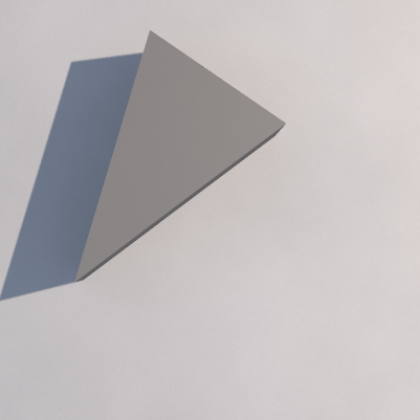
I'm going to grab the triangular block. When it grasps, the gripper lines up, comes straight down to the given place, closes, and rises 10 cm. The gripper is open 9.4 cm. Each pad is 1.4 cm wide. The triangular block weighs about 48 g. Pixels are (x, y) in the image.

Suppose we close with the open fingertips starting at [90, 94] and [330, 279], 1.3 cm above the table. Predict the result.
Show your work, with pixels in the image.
Way in: clear.
The fingers overlap it by 1.7 cm from their tips.
Width at the pads: 3.5 cm
Once gripped, the pads press on it about 20° from head-on.
Weight: about 48 g
Center of mass: [170, 150], 0.1 cm horizontally from the middle of where it's gripped
The pads can hold that.
Answer: It's held firmly, and lifts cleanly.
